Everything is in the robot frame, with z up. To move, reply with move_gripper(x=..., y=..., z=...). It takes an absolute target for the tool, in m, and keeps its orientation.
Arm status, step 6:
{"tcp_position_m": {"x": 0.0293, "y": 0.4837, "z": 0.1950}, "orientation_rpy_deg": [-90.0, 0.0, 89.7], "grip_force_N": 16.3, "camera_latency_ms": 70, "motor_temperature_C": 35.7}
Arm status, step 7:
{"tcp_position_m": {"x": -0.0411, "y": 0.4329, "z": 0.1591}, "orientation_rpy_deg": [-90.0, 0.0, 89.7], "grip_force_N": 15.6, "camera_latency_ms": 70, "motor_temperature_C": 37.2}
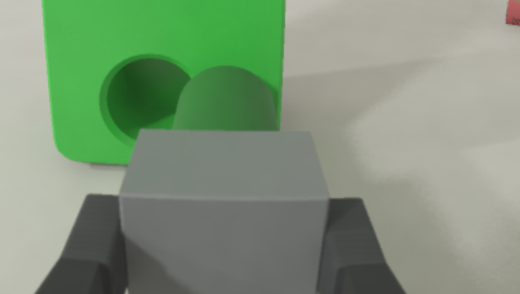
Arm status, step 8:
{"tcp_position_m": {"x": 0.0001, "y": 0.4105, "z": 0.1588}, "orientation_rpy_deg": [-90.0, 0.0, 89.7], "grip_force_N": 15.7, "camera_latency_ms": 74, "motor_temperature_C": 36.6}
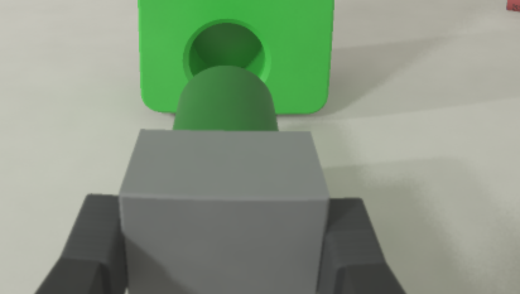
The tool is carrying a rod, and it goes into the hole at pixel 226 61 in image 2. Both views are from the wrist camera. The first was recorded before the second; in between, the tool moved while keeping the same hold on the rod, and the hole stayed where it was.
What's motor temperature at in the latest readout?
36.6 C
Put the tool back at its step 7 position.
move_gripper(x=-0.0411, y=0.4329, z=0.1591)
